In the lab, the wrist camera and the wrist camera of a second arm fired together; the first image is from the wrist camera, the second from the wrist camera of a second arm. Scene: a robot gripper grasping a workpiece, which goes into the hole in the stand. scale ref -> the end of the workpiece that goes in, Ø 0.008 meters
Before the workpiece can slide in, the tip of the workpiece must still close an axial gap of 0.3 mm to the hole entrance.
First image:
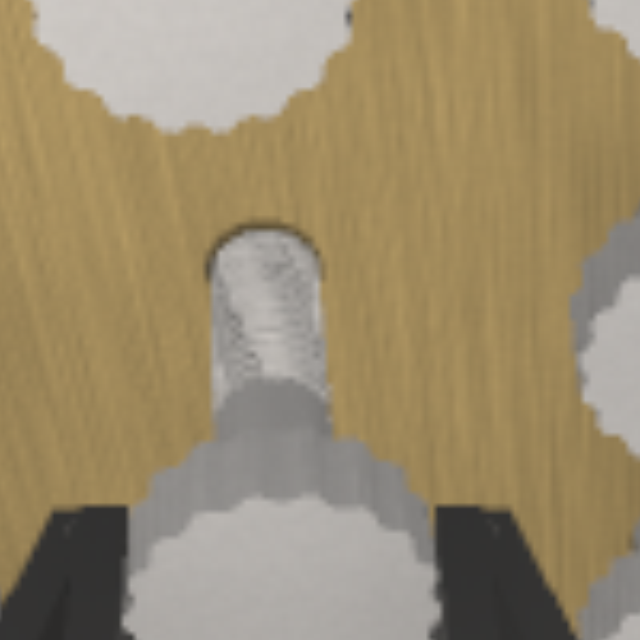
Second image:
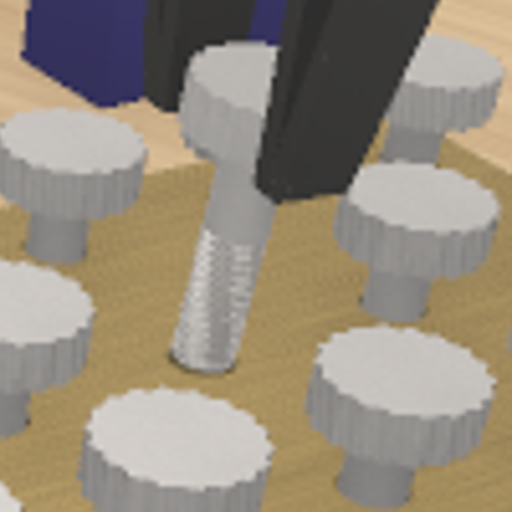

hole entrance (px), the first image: (264, 269)
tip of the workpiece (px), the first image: (264, 273)
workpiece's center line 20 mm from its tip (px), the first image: (273, 447)
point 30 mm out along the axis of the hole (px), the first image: (261, 556)
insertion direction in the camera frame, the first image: [0.00, -0.72, 0.69]
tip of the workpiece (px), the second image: (202, 356)
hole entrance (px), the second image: (202, 358)
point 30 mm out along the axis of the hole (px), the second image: (248, 129)
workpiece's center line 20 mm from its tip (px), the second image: (241, 209)
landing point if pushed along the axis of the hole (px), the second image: (202, 358)
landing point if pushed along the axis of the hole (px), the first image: (264, 270)
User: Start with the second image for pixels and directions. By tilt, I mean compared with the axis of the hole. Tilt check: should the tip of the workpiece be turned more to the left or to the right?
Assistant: right
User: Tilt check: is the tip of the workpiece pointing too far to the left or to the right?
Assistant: left
